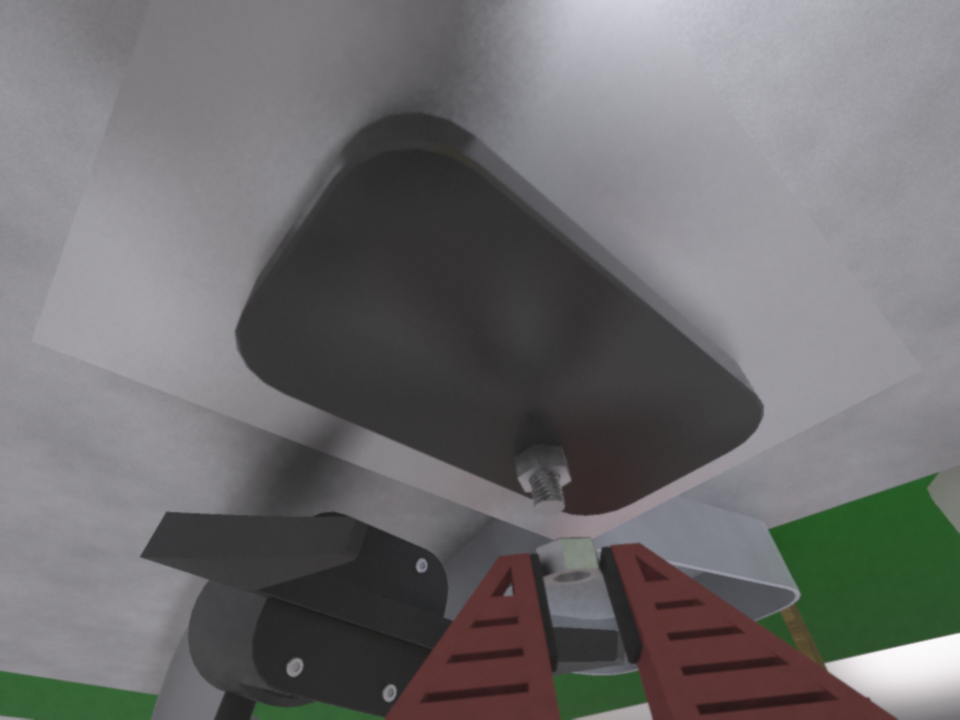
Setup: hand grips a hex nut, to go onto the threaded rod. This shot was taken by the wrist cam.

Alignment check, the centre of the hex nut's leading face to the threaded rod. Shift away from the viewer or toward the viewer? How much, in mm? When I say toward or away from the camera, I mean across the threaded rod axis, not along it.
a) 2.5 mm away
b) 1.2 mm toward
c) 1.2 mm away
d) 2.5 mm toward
a

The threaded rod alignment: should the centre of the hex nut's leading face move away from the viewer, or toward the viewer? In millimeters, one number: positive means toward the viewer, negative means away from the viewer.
-2.5
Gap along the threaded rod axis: 8.8 mm
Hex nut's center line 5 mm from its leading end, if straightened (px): [571, 574]
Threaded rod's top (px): [549, 508]
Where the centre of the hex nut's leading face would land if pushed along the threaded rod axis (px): [557, 500]

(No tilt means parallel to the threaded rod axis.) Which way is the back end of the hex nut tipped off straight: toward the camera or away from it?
The back end is tipped away from the camera.

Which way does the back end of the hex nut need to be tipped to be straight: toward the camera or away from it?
The back end needs to be tipped toward the camera.
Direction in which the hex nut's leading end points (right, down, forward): [-0.09, -0.79, 0.61]
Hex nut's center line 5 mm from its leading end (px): [571, 576]
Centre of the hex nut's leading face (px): [566, 545]
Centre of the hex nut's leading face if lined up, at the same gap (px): [558, 553]
